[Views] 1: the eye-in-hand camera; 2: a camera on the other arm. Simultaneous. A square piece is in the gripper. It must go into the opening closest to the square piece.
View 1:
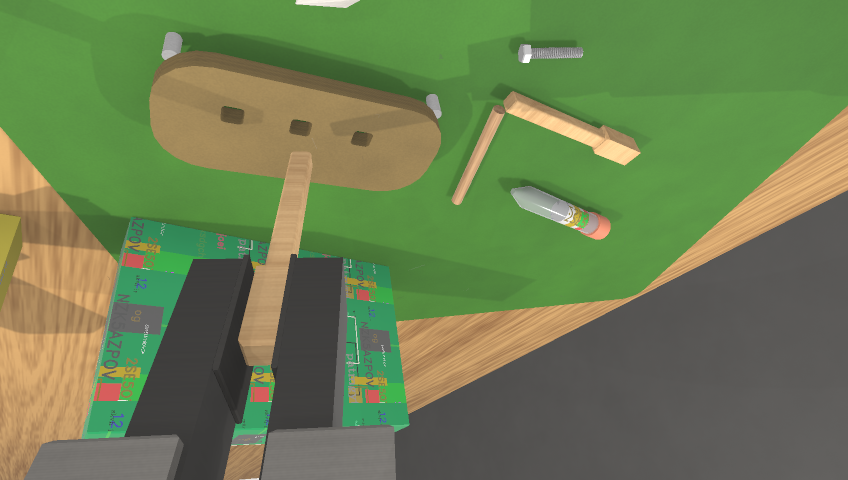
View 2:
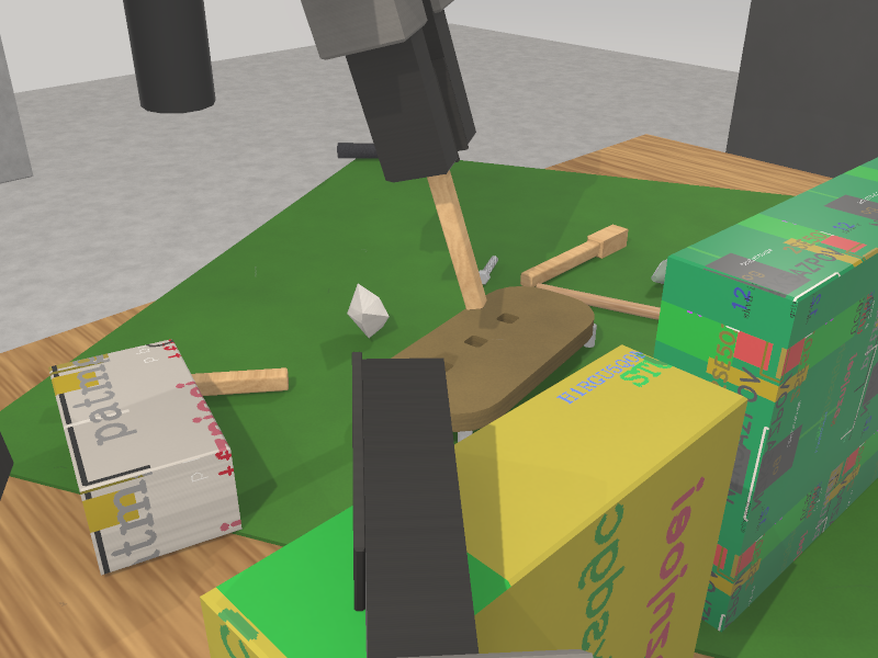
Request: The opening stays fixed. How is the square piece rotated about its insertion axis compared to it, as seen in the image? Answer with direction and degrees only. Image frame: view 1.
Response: counterclockwise 18 degrees

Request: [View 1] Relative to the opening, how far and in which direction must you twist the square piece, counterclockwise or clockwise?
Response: Twist it 18° clockwise.

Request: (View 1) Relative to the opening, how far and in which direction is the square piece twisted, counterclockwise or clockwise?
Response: It's twisted 18° counterclockwise.

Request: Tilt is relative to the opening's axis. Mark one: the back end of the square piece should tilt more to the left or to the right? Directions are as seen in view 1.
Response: right

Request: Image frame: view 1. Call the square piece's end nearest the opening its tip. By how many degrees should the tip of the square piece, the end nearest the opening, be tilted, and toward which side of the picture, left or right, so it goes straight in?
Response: 7° to the left

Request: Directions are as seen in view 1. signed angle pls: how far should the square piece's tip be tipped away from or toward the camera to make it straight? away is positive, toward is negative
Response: -14°
